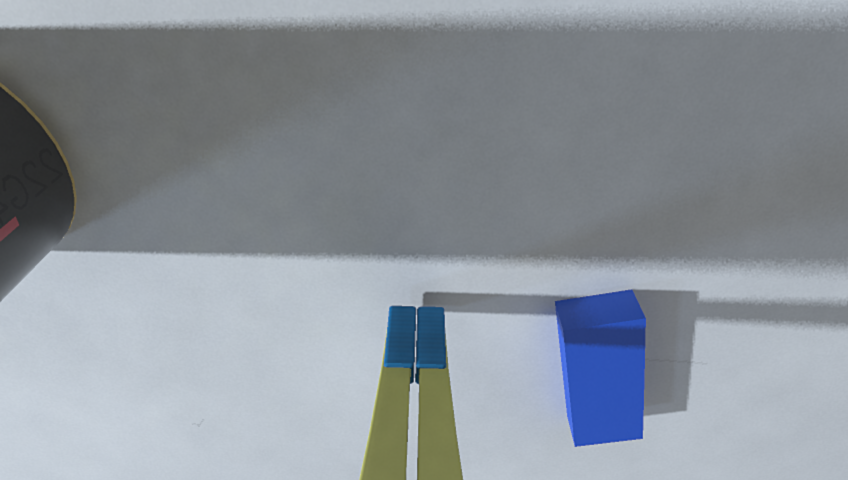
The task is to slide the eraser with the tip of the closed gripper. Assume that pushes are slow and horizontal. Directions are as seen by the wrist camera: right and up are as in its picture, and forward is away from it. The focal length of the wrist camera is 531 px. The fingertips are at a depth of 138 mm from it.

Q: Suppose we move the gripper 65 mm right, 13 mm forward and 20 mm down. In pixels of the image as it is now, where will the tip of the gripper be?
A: (644, 377)

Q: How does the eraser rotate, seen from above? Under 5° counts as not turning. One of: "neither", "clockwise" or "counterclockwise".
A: clockwise
